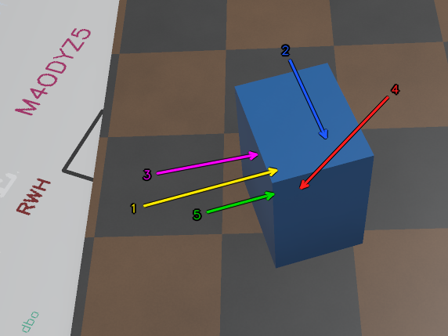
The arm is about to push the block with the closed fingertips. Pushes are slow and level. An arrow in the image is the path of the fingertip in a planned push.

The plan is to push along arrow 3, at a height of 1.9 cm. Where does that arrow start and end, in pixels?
From (157, 173) to (256, 154)

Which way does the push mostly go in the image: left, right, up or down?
right

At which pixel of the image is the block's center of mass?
(301, 167)

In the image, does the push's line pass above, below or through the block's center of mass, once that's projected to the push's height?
Above it

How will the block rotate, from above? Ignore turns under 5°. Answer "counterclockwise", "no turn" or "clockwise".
clockwise
